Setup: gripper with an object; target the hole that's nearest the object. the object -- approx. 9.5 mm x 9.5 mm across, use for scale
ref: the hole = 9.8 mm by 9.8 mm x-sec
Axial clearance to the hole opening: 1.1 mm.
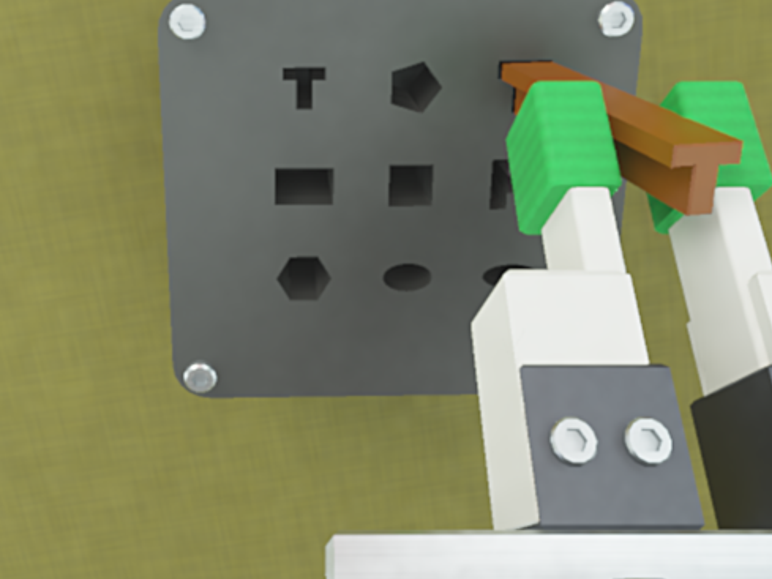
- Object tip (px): [525, 88]
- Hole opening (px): [523, 86]
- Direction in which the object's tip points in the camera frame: [-0.18, -0.25, 0.95]
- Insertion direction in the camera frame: [-0.02, -0.26, 0.97]
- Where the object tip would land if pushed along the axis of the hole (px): [523, 86]
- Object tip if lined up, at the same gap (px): [525, 88]

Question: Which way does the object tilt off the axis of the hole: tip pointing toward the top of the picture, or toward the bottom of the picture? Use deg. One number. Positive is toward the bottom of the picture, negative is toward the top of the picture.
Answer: 0

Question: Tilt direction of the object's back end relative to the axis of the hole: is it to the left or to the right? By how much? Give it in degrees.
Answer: Right, 9°

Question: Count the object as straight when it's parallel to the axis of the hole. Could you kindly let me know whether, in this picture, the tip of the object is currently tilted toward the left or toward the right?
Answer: The tip is tilted toward the left.

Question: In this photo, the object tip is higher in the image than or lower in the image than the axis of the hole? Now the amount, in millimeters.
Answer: 0 mm

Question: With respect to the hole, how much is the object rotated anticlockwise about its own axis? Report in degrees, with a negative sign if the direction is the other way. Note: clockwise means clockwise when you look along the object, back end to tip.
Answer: 0
